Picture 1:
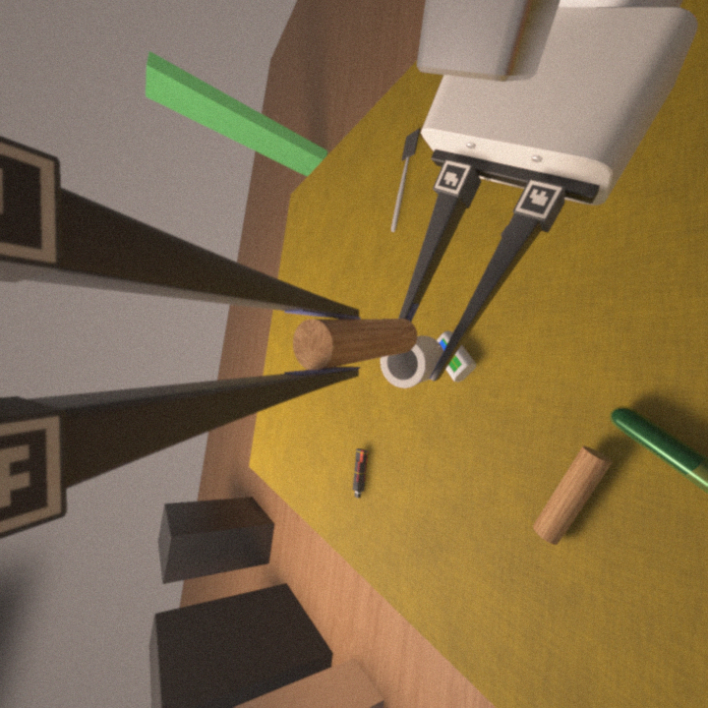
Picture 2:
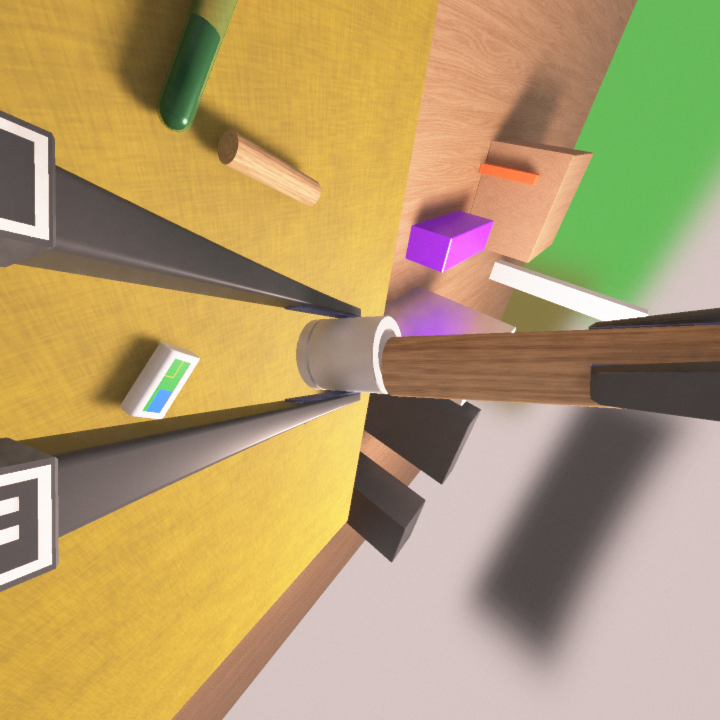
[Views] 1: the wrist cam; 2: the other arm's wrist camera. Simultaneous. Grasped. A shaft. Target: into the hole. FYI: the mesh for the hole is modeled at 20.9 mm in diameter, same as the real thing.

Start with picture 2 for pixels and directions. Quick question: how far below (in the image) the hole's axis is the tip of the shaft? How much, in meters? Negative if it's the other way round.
0.004

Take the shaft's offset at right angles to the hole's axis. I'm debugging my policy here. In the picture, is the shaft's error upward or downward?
Downward

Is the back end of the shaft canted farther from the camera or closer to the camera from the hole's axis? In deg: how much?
Closer, 1°

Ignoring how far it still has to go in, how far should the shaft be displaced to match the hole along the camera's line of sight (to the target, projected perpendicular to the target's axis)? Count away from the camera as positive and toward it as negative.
+17 mm

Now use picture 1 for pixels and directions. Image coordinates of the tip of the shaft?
x=401, y=335

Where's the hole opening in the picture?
x=402, y=363

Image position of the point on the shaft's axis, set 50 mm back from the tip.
x=353, y=340

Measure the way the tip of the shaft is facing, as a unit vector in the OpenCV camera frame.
[0.55, -0.09, 0.83]

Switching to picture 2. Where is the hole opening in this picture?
x=389, y=354

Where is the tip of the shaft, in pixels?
x=393, y=366

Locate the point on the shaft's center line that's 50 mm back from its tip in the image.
x=570, y=367

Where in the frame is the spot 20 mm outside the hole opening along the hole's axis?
x=440, y=355

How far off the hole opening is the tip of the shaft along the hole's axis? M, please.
0.009 m

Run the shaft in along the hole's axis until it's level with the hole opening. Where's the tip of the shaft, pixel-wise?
x=369, y=365

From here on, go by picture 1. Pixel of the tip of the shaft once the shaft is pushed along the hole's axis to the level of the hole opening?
x=408, y=335

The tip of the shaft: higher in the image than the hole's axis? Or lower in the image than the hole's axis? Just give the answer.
Higher

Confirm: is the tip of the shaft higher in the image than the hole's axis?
Yes
